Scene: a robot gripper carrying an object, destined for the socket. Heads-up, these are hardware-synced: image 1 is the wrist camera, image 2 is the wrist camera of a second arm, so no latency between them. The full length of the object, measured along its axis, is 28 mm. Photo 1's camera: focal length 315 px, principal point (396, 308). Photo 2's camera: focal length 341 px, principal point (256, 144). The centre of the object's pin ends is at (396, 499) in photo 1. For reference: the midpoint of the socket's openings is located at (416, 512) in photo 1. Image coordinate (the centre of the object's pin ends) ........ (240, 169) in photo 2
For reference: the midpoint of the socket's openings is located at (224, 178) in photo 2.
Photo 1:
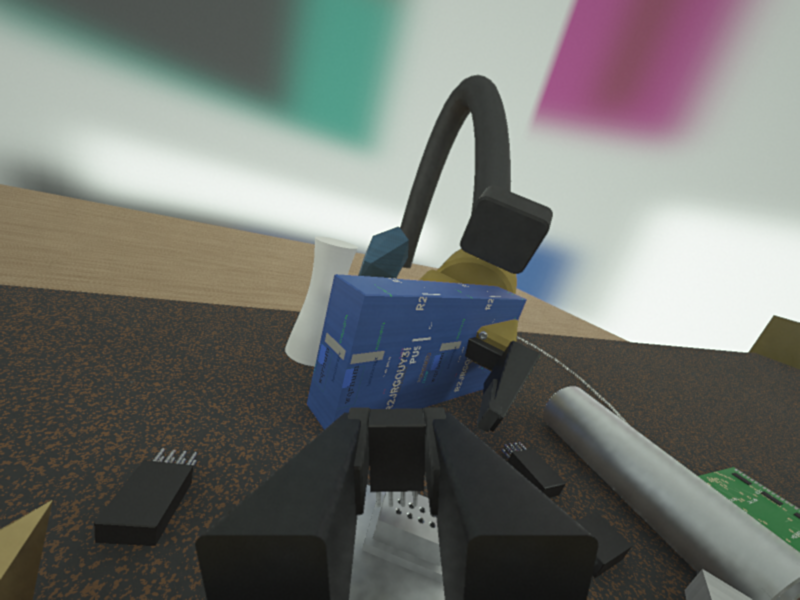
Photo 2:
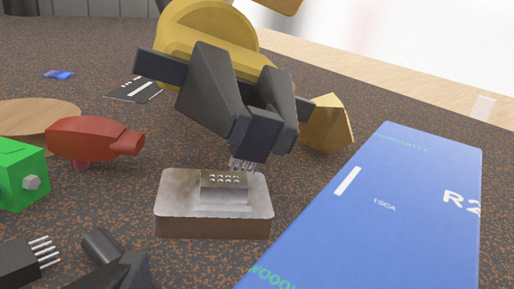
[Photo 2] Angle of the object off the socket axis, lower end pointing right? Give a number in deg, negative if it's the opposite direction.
-15

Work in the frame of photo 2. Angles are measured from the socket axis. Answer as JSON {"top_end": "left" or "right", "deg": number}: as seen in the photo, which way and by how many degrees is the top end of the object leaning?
{"top_end": "right", "deg": 15}

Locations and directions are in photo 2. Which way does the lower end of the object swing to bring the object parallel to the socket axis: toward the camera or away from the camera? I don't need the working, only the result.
away

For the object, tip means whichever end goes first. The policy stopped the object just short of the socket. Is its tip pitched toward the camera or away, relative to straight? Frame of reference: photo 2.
Its tip is pitched toward the camera.

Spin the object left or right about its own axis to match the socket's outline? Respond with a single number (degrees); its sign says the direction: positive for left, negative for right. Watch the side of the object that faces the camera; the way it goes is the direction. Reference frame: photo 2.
12

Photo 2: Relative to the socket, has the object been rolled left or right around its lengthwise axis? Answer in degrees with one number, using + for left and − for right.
-12

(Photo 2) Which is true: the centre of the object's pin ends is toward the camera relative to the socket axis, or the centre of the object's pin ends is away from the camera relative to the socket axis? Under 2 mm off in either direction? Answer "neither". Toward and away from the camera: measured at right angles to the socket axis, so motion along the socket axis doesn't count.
away

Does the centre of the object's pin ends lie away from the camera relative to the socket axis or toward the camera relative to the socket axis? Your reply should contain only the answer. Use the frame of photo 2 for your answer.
away

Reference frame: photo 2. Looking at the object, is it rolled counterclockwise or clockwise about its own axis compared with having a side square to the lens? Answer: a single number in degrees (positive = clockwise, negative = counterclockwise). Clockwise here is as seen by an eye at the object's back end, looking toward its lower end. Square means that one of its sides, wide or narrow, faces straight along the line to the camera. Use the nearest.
-29
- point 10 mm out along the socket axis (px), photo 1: (425, 488)
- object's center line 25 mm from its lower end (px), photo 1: (396, 426)
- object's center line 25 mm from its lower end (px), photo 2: (263, 119)
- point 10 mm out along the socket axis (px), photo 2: (226, 158)
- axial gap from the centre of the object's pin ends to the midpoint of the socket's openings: 4.1 mm
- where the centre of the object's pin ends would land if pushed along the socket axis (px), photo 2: (239, 177)
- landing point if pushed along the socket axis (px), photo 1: (393, 509)

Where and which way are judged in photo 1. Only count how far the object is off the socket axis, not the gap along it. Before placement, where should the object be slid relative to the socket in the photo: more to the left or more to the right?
It should be slid more to the right.

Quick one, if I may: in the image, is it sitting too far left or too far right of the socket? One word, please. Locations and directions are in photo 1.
left
